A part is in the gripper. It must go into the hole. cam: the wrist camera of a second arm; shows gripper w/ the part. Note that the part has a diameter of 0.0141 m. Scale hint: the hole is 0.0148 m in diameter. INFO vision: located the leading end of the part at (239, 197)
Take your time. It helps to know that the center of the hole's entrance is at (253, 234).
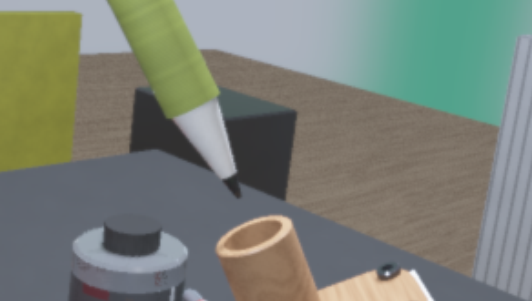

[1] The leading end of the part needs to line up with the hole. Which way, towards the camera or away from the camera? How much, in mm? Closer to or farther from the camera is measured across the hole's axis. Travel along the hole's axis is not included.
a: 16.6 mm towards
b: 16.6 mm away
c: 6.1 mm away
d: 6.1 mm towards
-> d
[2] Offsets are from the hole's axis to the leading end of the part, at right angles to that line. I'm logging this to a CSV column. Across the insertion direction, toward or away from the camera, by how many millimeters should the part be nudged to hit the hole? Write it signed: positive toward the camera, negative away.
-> 6.1
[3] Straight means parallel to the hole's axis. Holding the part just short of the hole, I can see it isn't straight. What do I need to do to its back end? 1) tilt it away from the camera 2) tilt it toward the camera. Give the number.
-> 2
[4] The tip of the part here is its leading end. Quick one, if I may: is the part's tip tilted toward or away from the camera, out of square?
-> Toward
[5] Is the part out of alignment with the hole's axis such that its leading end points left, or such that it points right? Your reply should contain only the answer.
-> right
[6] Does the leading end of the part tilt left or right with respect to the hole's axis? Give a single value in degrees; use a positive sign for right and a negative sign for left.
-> 5
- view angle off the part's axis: 75°
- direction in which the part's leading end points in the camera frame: [0.43, 0.88, 0.18]
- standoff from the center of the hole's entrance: 7.9 mm
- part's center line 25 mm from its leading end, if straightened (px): (203, 104)
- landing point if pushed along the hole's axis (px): (250, 226)
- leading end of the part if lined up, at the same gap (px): (241, 205)
